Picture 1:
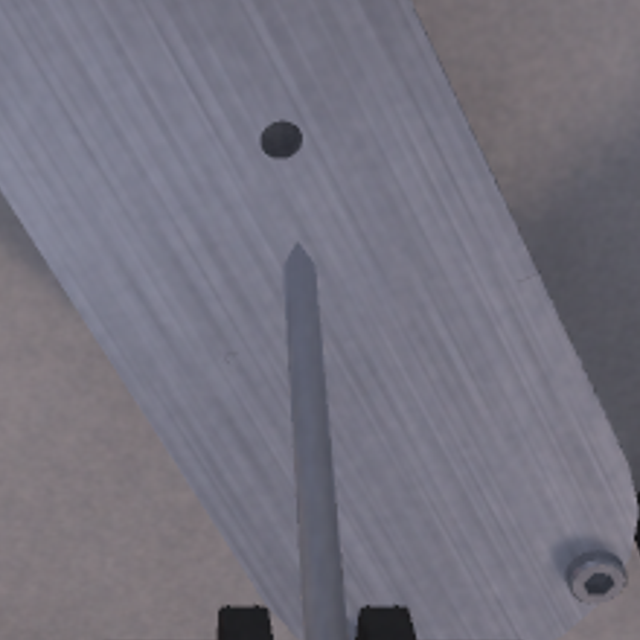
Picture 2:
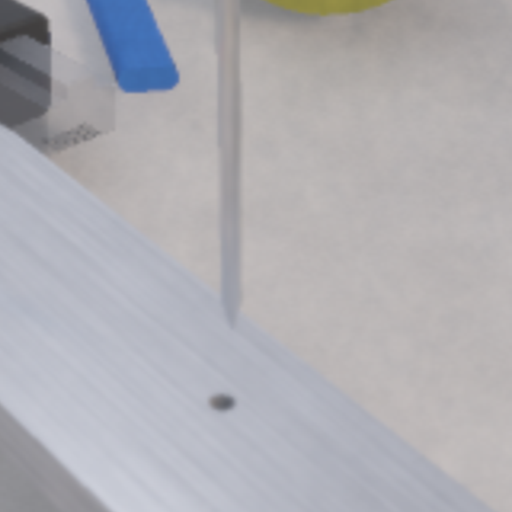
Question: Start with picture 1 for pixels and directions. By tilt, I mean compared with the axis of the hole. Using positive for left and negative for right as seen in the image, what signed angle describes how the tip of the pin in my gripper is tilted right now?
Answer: -3°
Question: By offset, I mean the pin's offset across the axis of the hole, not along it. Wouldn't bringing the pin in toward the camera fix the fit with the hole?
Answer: Yes
